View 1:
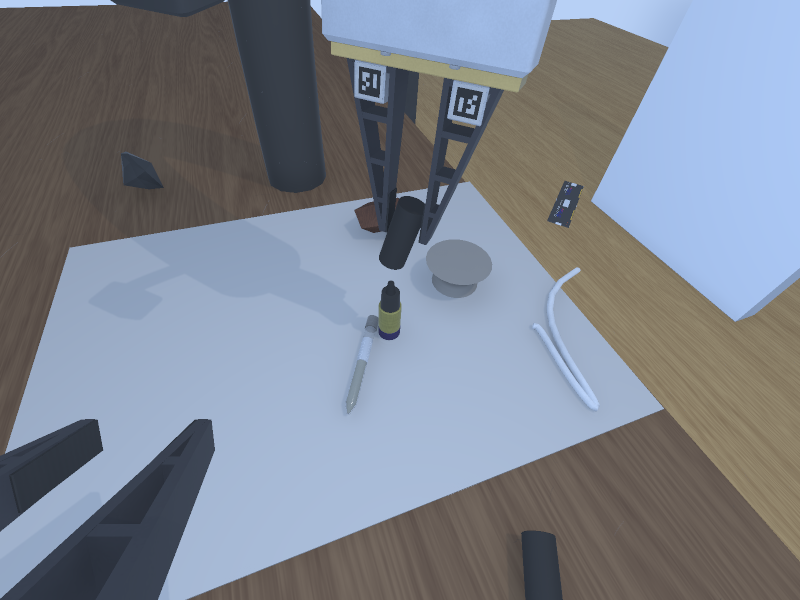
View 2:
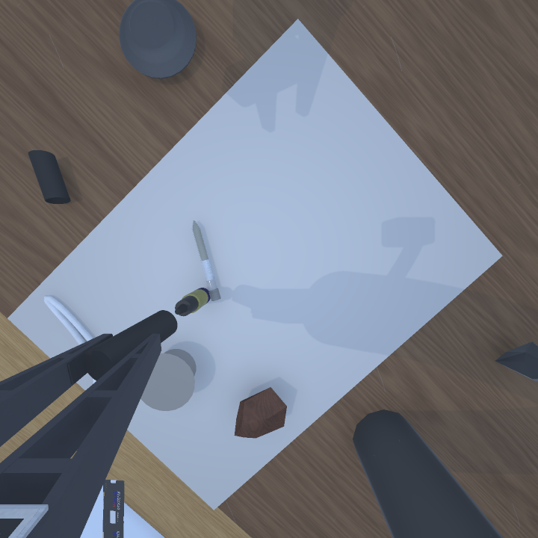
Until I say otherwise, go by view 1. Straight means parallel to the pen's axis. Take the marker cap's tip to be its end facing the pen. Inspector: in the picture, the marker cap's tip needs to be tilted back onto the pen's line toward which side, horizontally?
Right

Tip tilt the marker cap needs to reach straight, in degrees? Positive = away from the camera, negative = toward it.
+2°

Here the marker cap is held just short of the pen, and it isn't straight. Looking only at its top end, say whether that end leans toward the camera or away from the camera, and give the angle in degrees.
Away from the camera, 2°

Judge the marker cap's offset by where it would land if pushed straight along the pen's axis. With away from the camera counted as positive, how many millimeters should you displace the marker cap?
-2 mm

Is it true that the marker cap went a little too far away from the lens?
Yes
